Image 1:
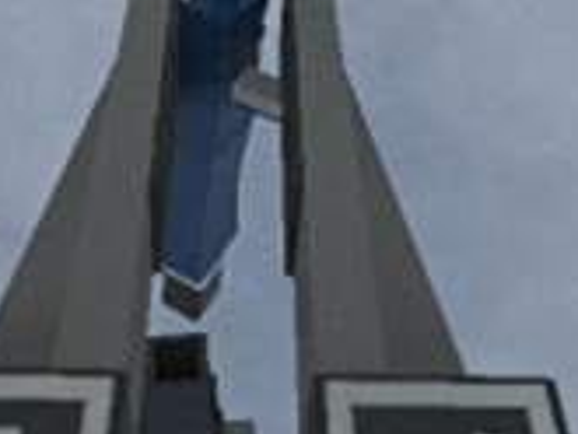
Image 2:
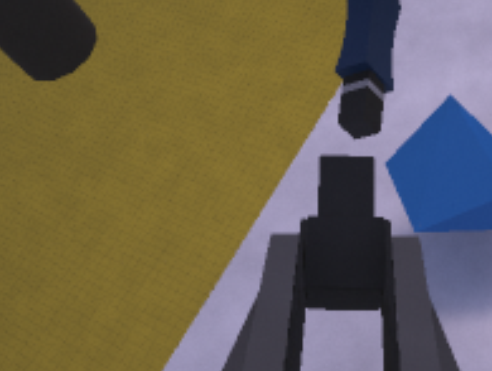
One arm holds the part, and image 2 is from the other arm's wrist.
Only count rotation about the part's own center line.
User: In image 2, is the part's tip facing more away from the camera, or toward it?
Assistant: toward
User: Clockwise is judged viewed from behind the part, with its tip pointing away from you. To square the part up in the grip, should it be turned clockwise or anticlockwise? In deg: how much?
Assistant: anticlockwise, 29°
